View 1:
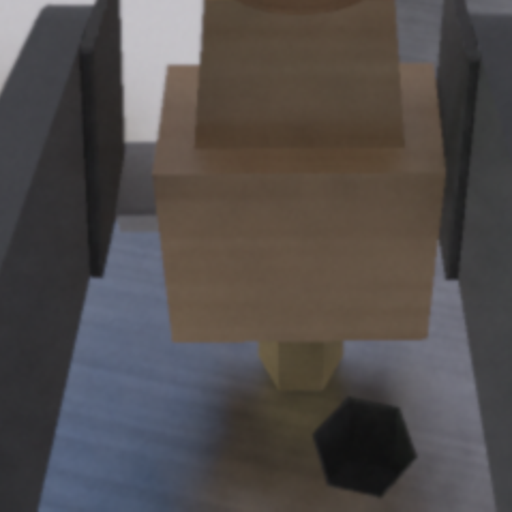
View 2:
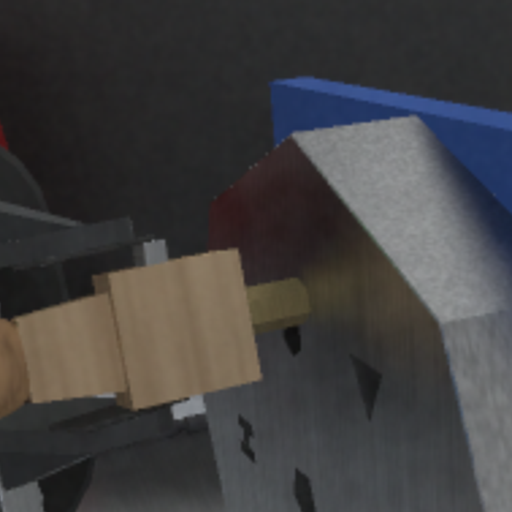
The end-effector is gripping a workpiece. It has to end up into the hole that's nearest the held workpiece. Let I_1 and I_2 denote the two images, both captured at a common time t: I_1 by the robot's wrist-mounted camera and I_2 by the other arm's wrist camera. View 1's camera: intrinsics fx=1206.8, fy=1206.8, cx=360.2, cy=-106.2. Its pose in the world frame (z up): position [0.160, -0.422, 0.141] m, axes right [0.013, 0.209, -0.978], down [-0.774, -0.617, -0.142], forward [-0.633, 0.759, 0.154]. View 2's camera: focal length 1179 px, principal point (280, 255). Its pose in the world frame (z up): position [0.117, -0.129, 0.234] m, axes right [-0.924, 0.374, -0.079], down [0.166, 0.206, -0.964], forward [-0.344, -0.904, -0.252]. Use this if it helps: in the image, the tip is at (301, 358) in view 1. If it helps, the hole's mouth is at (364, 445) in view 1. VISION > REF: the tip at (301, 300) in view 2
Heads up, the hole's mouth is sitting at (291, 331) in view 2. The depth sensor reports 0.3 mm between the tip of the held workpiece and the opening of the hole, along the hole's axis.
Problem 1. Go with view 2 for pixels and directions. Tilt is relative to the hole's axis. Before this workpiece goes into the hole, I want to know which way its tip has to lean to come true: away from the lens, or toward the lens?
Toward the lens

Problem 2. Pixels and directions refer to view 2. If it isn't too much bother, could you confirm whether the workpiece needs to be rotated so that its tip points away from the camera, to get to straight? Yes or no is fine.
No

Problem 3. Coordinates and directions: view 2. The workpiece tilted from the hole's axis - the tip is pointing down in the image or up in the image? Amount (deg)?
1 degree up

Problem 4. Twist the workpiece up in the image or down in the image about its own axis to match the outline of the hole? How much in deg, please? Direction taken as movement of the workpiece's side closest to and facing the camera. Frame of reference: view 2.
14 degrees down

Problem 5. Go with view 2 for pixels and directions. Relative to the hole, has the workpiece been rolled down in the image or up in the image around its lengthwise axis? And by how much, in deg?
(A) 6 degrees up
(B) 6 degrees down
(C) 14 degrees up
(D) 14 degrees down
C

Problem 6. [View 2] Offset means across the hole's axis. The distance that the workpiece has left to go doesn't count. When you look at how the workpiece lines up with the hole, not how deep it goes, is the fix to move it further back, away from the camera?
Yes

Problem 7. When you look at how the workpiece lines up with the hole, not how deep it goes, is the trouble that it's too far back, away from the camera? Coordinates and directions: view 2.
No
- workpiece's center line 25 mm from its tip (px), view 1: (300, 223)
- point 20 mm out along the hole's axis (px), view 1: (367, 348)
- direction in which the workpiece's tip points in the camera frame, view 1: [-0.03, 0.79, 0.61]
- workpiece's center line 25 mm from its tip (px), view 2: (190, 324)
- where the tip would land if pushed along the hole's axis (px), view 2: (302, 299)
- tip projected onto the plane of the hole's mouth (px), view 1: (301, 359)

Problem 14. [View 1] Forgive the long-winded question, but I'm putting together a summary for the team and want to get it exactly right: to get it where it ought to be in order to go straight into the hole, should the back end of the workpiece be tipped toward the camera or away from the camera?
Toward

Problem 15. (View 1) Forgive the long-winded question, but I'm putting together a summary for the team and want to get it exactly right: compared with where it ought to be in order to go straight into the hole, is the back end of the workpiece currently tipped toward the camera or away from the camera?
Away
